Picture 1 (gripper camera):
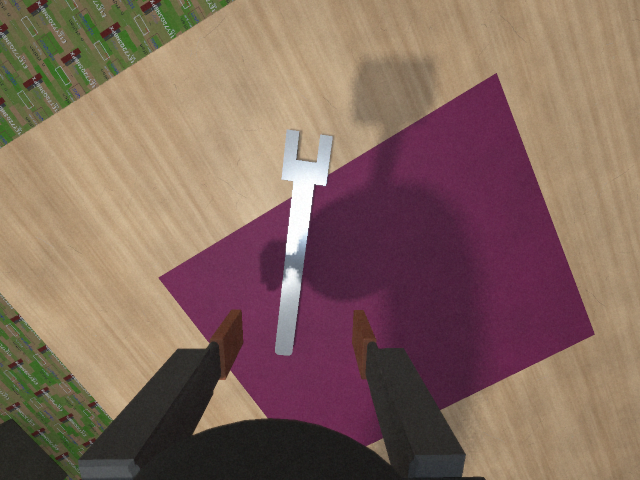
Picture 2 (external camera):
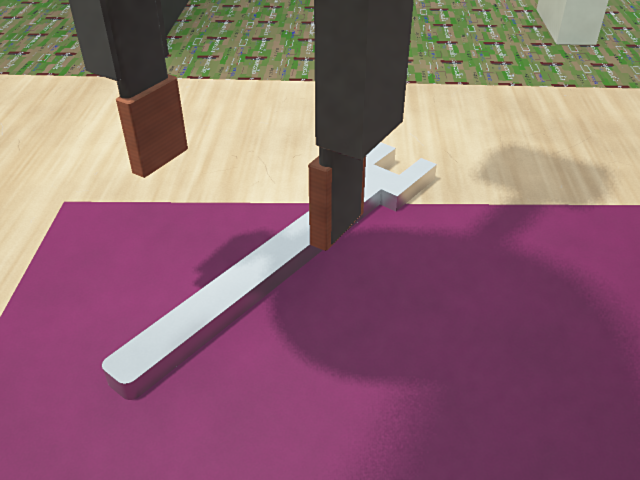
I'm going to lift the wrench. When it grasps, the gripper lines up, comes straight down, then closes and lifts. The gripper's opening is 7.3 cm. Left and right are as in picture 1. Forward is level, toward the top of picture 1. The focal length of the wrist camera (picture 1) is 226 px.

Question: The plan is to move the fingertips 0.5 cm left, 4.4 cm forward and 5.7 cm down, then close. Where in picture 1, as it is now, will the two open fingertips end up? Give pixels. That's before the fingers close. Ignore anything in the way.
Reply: [254, 243] and [337, 244]

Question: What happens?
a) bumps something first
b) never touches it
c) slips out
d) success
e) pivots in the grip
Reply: d
